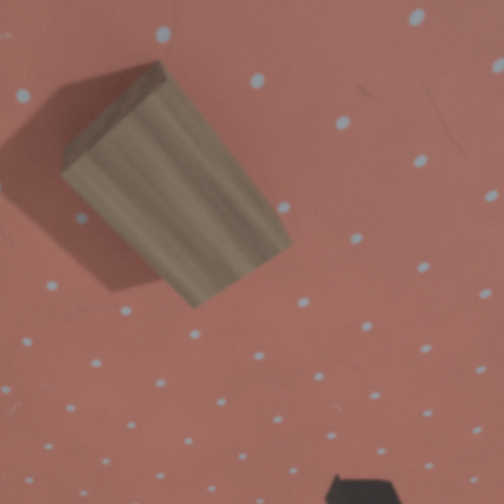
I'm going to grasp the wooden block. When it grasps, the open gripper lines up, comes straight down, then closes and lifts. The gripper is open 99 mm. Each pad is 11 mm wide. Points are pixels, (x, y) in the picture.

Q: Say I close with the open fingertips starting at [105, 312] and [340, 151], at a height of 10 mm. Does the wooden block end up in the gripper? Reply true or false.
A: true
